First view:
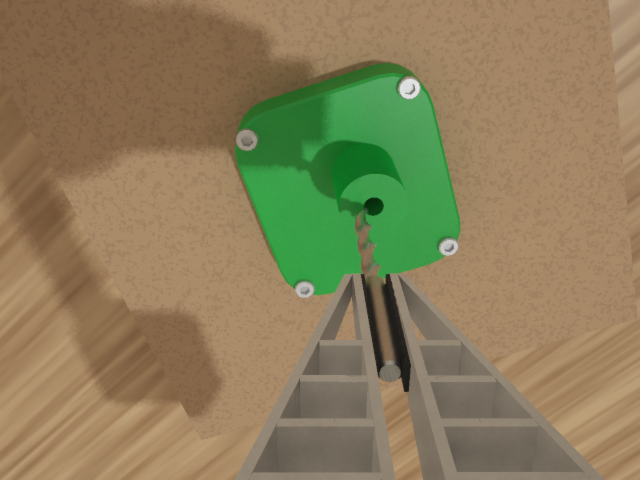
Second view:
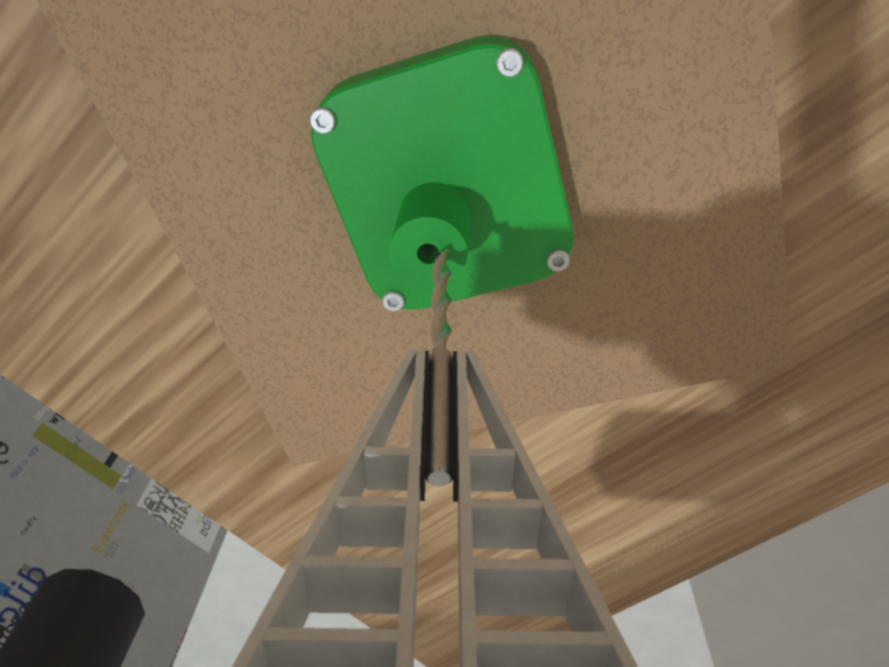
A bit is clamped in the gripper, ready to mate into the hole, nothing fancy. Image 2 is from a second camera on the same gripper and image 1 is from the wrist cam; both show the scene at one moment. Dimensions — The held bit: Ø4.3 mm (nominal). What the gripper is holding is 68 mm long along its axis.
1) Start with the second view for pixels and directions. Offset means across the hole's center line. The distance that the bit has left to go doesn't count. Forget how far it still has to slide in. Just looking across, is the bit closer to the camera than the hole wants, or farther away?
closer

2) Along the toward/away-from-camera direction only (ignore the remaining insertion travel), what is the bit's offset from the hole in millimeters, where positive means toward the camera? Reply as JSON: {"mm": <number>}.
{"mm": 1}

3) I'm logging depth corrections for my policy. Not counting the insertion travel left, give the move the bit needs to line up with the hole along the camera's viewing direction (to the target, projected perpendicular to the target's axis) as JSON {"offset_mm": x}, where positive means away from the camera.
{"offset_mm": 1}

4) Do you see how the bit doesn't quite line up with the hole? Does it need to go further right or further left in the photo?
It needs to go further left.

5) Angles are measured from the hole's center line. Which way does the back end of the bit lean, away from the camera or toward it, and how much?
Away from the camera, 4 degrees.

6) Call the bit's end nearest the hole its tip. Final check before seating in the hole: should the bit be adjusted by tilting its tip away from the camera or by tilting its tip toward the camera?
It should be adjusted by tilting its tip 4° away from the camera.

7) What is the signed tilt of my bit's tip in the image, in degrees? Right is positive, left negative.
-3°

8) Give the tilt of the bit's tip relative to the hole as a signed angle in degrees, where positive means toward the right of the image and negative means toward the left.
-3°

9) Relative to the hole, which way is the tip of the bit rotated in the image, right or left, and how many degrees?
Left, 3 degrees
